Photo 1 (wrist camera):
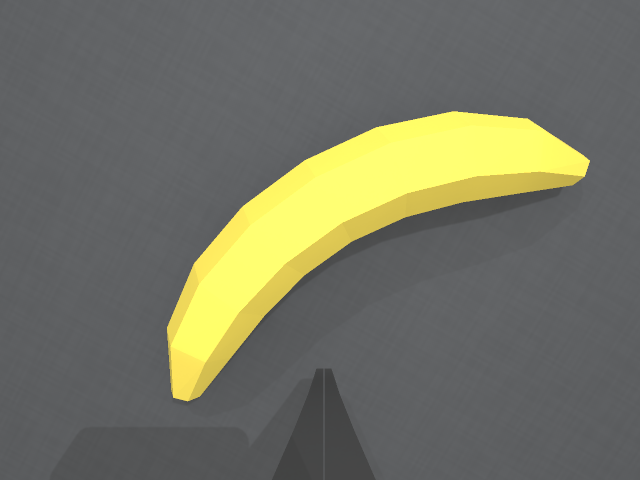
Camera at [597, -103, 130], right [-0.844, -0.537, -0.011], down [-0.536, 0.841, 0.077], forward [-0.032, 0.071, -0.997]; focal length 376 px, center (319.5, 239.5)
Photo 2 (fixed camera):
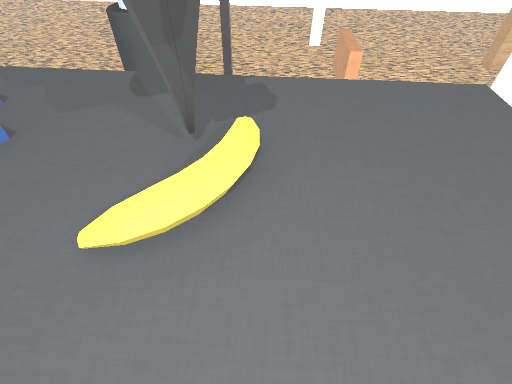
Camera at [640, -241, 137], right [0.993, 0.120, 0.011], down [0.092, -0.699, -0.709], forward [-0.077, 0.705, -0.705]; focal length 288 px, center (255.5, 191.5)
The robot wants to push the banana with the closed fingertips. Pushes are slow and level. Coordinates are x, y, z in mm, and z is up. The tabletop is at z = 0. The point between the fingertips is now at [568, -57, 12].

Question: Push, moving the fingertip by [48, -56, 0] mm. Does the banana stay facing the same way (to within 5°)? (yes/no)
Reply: no

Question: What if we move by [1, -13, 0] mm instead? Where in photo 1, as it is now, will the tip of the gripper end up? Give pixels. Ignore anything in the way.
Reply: [342, 345]

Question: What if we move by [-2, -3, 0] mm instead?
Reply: [334, 373]
